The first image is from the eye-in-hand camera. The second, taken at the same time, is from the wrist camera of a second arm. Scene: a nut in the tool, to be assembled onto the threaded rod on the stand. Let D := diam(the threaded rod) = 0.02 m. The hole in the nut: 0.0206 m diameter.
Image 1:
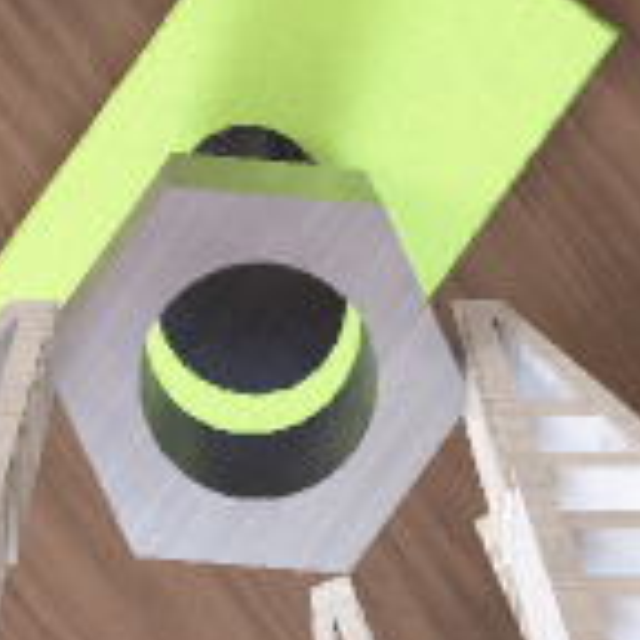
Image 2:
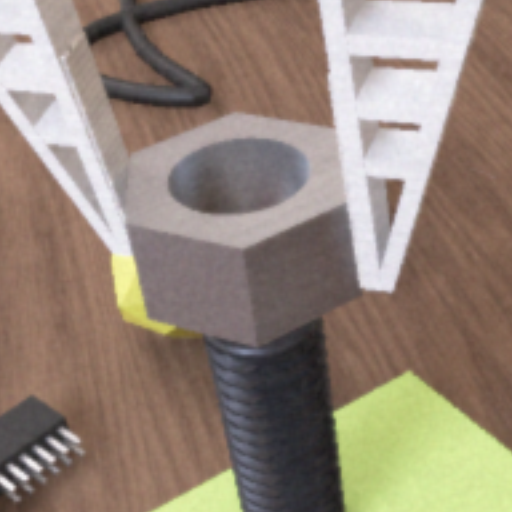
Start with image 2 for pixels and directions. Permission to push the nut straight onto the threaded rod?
Yes. It's lined up and straight, so push it straight on.
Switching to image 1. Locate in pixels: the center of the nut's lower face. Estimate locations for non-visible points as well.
(252, 326)
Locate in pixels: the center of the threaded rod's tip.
(252, 301)
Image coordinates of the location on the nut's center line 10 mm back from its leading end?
(256, 357)
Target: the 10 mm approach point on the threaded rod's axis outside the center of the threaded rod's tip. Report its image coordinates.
(252, 329)
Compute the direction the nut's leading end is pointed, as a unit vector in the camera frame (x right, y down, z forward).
[-0.02, -0.05, 1.00]
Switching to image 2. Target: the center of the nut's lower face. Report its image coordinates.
(252, 272)
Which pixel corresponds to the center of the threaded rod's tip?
(260, 313)
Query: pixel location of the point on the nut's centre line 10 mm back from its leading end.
(244, 216)
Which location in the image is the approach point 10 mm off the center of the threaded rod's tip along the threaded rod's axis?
(251, 261)
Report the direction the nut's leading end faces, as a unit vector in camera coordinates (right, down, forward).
[0.08, 0.69, 0.72]
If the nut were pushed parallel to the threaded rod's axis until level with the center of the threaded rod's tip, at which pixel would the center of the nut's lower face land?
(260, 314)
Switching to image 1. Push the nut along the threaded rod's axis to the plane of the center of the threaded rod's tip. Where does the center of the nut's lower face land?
(251, 304)
